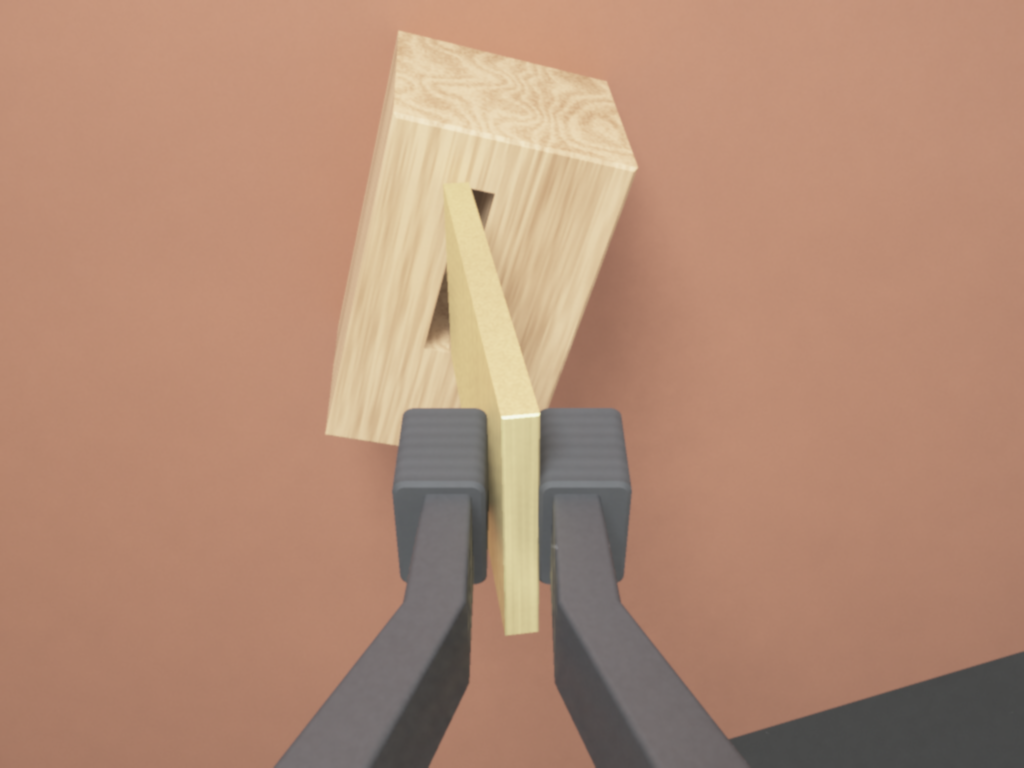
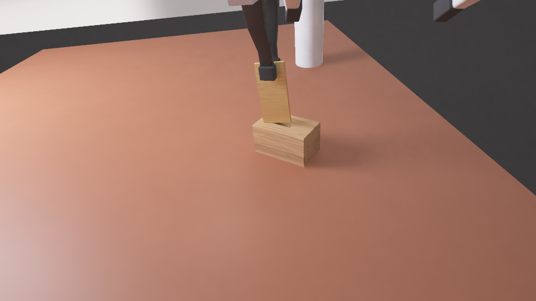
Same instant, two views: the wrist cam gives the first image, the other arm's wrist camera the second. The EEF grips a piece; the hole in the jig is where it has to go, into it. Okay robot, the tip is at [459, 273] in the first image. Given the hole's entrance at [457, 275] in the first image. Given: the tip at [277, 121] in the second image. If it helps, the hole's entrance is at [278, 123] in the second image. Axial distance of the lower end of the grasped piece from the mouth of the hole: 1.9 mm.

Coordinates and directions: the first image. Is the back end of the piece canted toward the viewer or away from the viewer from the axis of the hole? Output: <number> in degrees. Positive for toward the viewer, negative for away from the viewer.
+5.6

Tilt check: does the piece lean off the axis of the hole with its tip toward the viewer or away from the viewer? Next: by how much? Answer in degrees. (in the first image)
5.6 deg away

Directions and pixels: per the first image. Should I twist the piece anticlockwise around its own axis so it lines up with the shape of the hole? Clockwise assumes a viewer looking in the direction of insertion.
no

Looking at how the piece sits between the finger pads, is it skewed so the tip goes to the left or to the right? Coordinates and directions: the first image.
left

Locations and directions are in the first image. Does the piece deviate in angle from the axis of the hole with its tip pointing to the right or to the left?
left

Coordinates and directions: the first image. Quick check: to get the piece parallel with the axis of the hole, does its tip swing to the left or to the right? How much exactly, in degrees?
4.7 deg right

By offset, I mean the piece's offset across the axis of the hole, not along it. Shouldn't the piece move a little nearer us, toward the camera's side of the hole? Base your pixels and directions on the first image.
No

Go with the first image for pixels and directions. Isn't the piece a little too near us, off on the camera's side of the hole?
Yes
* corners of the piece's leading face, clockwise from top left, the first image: [442, 183], [468, 181], [474, 354], [451, 356]
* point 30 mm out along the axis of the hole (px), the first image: [462, 380]
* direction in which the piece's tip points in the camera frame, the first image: [-0.15, -0.53, 0.84]
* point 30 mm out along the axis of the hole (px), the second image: [277, 99]
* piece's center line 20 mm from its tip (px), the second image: [275, 105]
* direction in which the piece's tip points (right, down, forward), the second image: [0.14, 0.87, 0.48]
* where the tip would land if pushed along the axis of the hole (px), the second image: [277, 123]
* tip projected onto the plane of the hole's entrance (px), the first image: [459, 267]

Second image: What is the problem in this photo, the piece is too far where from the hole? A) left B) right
A
